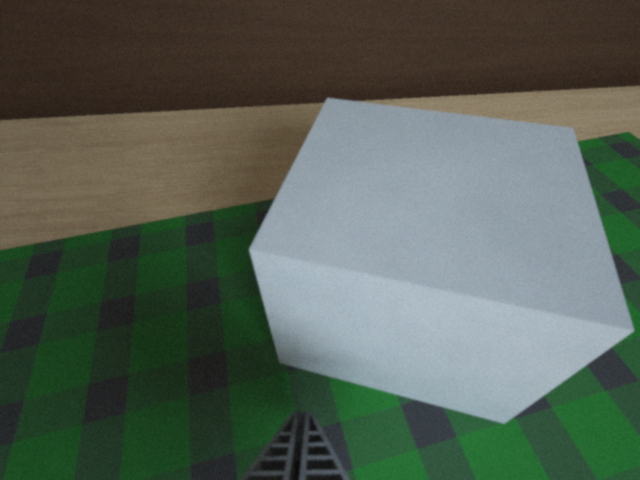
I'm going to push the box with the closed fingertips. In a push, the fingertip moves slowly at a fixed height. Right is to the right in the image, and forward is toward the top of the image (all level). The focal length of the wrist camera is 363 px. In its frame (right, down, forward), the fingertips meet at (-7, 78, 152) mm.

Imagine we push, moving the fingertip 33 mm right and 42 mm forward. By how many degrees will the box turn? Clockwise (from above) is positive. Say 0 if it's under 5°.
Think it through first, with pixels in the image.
The push goes from (302, 426) to (372, 333).
In the image, it goes mostly up.
The center of mass is at (413, 255). Projected to the push's height, it's at (402, 293).
The push's line passes through the center of mass.
Pushing up, through the center of mass, slides it with almost no turn.
Answer: 0

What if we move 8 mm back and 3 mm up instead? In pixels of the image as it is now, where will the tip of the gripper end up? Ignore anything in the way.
(301, 446)

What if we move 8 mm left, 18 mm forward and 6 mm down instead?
(287, 387)

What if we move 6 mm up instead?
(302, 422)

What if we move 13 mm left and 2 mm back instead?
(271, 432)
